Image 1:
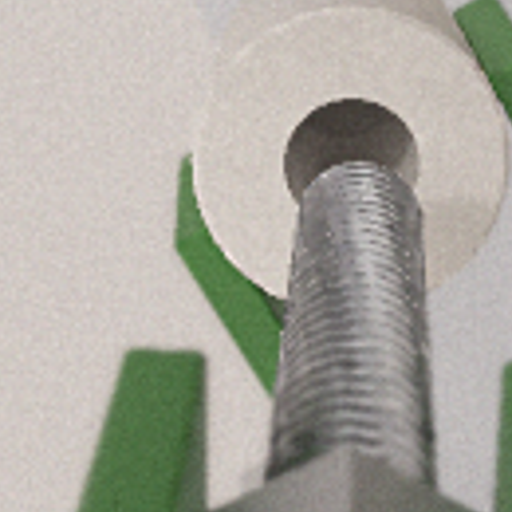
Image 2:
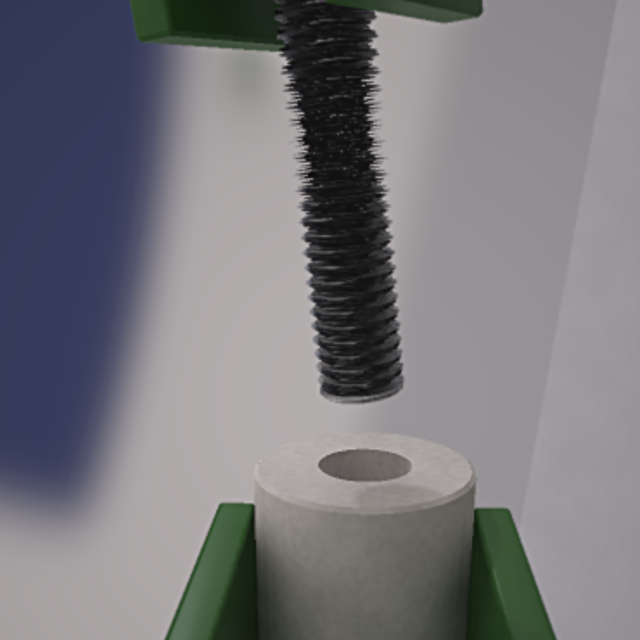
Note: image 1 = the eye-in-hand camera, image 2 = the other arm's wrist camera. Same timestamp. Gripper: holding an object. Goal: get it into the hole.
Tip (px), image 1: x=359, y=218
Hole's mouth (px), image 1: x=351, y=164
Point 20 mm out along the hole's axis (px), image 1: x=362, y=261
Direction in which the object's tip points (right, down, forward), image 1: [0.02, -0.34, 0.94]
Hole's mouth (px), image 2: x=365, y=464
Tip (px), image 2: x=362, y=389
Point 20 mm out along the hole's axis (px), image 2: x=369, y=252
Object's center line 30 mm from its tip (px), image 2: x=326, y=22
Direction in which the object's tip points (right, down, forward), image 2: [0.09, 0.93, 0.35]
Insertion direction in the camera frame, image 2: [-0.02, 0.97, 0.26]
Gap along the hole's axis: 7.8 mm
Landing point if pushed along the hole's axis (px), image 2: x=360, y=469
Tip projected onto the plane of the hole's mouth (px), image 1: x=355, y=184

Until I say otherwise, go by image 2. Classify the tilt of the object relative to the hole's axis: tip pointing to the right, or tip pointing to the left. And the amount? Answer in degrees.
Right, 6 degrees

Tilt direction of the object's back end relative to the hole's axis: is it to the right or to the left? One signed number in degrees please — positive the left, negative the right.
+6

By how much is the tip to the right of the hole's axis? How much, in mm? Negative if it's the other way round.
-0.4

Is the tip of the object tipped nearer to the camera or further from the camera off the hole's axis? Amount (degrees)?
Further, 6 degrees

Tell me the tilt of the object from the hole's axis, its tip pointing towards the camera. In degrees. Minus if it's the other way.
-6

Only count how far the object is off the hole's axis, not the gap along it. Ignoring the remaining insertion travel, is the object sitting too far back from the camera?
No.

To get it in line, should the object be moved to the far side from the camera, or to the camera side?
To the far side from the camera, 1.3 mm.

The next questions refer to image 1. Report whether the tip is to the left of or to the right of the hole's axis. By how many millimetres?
Right, 0.1 mm
